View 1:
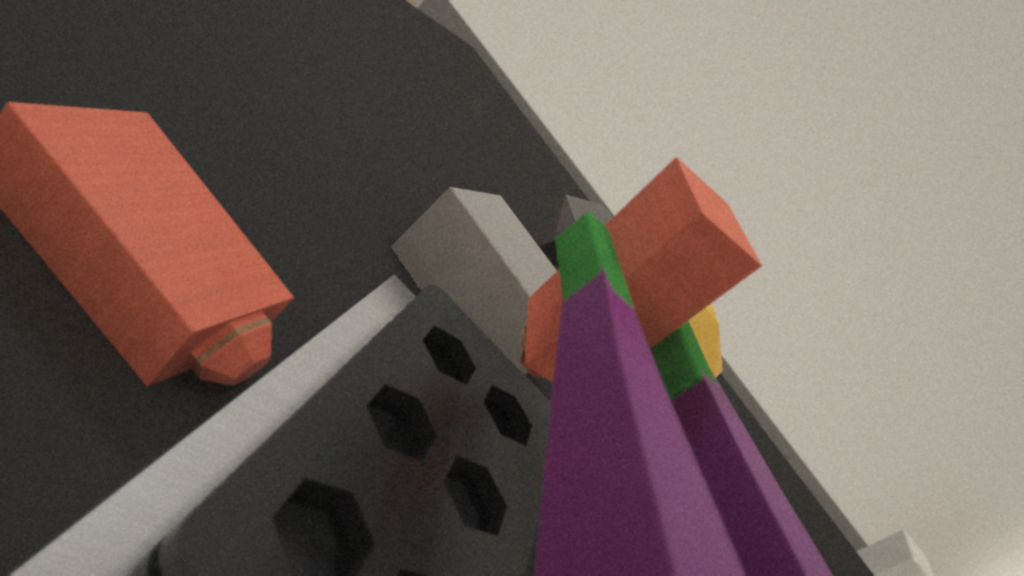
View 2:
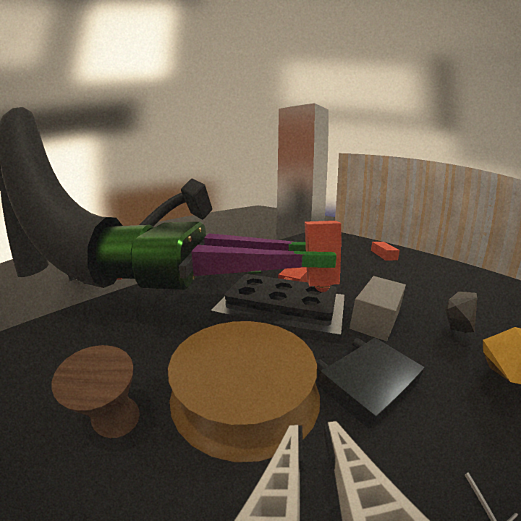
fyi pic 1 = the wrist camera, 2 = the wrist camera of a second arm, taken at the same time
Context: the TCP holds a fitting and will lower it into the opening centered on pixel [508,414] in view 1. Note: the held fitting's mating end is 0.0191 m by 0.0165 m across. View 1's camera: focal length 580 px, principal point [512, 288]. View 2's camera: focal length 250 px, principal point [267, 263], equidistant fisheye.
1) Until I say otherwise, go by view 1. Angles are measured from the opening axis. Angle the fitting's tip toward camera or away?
toward
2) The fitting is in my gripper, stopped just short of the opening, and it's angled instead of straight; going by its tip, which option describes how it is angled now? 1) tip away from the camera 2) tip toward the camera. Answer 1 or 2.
1
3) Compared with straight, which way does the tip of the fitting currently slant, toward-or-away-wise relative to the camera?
Away from the camera
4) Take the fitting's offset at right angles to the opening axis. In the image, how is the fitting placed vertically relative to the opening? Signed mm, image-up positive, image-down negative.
+7.4 mm
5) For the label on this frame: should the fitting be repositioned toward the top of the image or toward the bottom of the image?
Bottom
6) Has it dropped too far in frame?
No
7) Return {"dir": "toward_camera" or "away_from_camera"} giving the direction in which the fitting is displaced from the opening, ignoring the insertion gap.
{"dir": "away_from_camera"}
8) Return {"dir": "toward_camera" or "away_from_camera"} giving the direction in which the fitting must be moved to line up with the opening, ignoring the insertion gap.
{"dir": "toward_camera"}
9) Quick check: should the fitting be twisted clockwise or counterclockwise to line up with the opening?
clockwise
